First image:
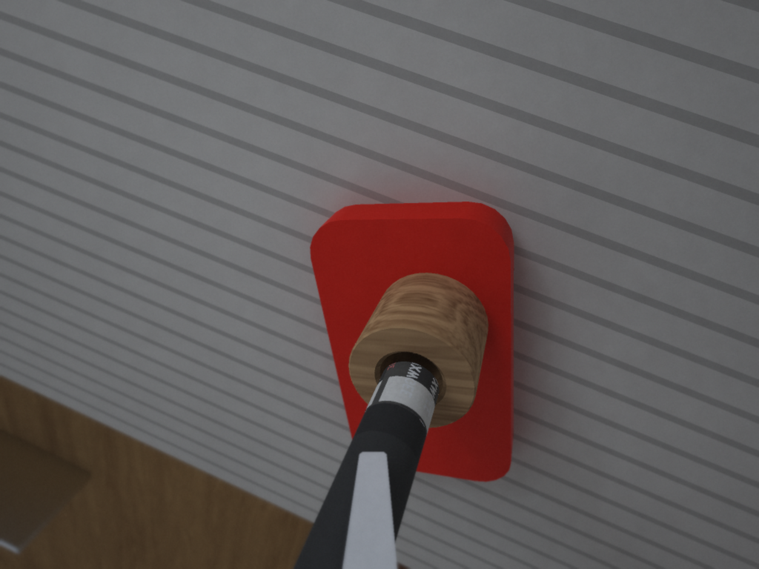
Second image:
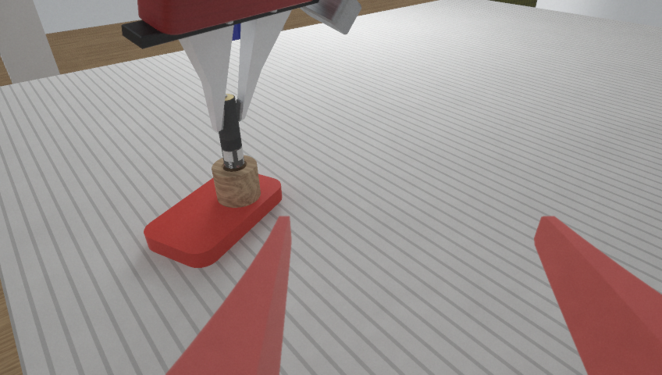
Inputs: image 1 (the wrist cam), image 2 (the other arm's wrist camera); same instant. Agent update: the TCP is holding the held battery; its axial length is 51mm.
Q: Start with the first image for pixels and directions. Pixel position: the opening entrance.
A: (409, 380)
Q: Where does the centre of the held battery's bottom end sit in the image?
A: (410, 384)
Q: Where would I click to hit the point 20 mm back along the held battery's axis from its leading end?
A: (386, 448)
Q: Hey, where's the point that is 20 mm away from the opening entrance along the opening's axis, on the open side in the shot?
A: (386, 443)
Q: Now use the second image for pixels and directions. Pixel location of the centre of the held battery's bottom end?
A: (234, 164)
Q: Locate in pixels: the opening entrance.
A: (234, 165)
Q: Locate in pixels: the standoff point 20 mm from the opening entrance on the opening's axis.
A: (230, 140)
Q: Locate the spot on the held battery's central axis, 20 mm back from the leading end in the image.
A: (230, 138)
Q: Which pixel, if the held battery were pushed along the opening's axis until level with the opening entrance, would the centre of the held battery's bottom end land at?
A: (234, 165)
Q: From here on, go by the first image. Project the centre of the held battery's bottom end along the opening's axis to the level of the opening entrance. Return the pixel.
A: (411, 381)
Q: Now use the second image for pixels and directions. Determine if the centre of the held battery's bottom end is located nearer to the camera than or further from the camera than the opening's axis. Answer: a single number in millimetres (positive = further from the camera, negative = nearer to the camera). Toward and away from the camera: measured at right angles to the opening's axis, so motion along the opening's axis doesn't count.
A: -0.3
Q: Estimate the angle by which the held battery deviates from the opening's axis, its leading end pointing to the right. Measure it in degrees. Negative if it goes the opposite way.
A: 0
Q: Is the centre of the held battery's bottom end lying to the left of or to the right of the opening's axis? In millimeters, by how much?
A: 0.3 mm right
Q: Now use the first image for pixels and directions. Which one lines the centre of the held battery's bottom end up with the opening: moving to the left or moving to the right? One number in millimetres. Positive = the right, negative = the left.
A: -0.4
